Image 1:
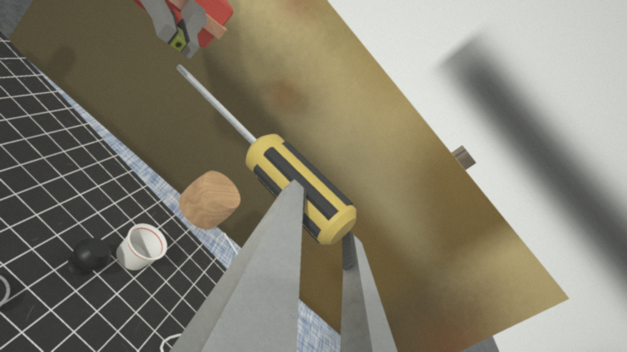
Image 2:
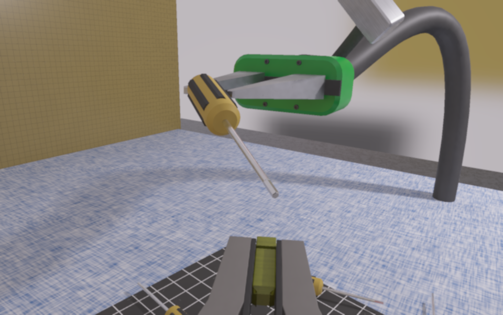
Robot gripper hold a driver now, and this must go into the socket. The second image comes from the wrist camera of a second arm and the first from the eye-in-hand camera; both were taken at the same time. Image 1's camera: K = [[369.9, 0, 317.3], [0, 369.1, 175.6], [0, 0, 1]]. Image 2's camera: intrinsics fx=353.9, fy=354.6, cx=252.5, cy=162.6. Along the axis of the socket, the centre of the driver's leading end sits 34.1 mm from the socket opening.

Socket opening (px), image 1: (178, 45)
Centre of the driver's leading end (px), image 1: (178, 66)
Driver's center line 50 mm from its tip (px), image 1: (232, 120)
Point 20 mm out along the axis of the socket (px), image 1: (181, 58)
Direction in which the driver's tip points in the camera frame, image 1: [-0.67, -0.64, 0.37]
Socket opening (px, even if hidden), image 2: (266, 244)
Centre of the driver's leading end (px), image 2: (275, 195)
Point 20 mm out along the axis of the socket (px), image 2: (268, 212)
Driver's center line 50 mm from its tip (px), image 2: (237, 140)
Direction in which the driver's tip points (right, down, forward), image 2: [0.36, 0.52, -0.78]
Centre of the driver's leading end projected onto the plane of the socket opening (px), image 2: (274, 246)
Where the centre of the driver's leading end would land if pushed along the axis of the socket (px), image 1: (173, 42)
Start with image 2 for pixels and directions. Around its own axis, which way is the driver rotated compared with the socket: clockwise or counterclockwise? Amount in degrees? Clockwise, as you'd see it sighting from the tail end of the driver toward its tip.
Hard to tell from this view: probably between 18.0° clockwise and 10.0° counterclockwise. I'd look again from closer, or from another side.
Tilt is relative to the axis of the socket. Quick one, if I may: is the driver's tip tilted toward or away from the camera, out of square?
Away
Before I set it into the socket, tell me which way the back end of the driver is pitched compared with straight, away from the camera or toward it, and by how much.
Toward the camera by 8.9°
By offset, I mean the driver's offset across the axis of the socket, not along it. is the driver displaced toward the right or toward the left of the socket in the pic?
toward the right
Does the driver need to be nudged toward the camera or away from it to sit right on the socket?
Toward it
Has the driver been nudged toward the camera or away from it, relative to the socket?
Away from it
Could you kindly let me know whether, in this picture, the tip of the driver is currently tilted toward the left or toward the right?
The tip is tilted toward the right.
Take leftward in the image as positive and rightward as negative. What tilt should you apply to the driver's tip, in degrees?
24.9°
